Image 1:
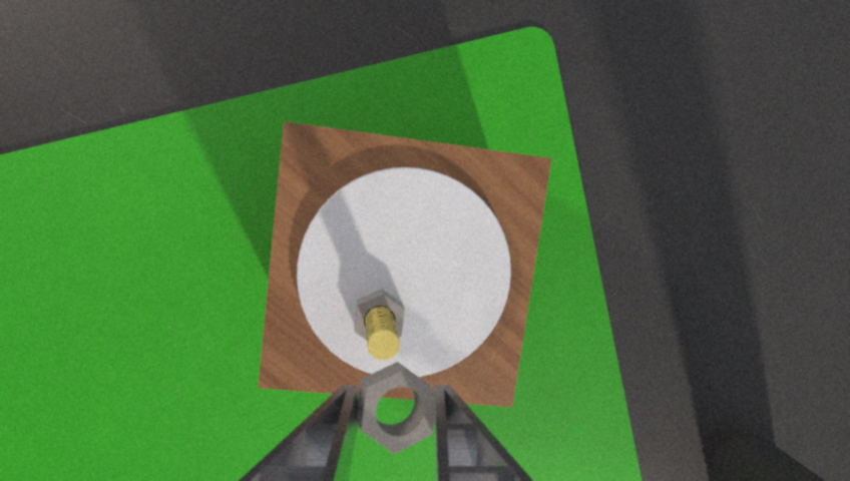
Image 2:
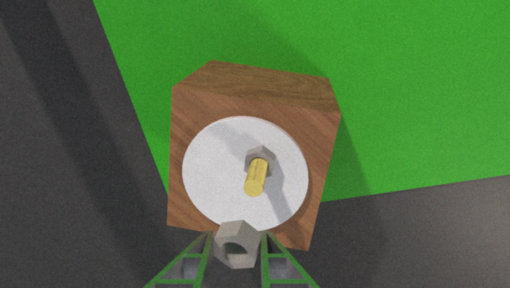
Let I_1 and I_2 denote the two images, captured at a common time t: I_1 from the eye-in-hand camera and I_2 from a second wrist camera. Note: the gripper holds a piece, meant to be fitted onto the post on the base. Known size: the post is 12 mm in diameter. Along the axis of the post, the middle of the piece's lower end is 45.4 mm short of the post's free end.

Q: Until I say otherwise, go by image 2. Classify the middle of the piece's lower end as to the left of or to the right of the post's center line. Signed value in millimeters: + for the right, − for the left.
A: -0.2
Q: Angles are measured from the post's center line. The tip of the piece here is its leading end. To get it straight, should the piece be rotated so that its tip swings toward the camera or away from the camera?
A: Away from the camera
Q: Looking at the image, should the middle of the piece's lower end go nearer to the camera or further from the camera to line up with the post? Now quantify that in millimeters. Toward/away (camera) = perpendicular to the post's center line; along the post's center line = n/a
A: Further, 0.8 mm
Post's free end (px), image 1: (383,345)
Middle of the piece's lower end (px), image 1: (392,401)
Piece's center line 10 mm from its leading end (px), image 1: (399,411)
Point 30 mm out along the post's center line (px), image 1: (388,377)
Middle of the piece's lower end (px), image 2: (240,236)
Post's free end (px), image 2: (253,188)
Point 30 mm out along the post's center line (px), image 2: (245,218)
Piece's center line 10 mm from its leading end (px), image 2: (234,252)
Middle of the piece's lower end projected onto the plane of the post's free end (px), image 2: (253,187)
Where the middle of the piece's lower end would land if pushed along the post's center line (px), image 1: (383,347)
